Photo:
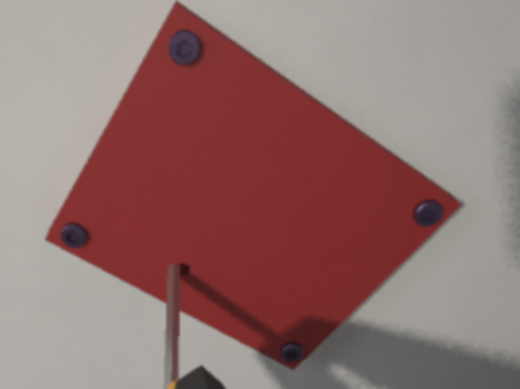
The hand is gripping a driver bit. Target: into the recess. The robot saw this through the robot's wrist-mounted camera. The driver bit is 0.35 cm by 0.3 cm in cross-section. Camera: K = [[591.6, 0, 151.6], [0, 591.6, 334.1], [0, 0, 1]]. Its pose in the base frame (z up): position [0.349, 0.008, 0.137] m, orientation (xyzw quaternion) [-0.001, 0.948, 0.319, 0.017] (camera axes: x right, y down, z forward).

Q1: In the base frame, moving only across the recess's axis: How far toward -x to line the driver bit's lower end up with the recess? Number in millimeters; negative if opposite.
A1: 2.3

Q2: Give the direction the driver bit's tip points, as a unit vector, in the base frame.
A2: [-0.01, -0.01, -1.00]

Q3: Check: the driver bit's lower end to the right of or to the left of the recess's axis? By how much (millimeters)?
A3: Left, 2.3 mm

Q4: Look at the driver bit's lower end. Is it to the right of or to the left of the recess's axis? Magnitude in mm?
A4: Left, 2.3 mm

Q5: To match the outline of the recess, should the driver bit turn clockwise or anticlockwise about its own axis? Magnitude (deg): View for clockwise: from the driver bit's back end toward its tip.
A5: Hard to tell from this view: somewhere between 18 deg clockwise and 22 deg anticlockwise. A closer look or another angle would help.

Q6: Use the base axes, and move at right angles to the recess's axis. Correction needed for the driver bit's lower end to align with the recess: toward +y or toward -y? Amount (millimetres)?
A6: +y, 0.3 mm

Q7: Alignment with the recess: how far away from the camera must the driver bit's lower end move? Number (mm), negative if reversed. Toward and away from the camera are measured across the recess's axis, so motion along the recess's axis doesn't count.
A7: 0.4

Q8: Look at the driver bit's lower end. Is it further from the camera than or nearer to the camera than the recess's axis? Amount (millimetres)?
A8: Nearer, 0.4 mm

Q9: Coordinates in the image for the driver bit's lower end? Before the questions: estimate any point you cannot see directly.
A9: (173, 268)

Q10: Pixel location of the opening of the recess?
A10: (182, 269)

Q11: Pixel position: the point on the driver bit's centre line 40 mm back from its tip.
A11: (171, 372)

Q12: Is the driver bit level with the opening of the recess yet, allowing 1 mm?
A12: Yes

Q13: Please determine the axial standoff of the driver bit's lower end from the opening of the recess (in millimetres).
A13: 0.2 mm

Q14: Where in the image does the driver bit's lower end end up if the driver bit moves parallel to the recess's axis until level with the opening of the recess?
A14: (173, 268)

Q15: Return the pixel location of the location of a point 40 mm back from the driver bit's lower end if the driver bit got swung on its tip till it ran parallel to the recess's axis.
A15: (173, 370)

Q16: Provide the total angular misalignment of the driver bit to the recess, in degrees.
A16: 1 deg
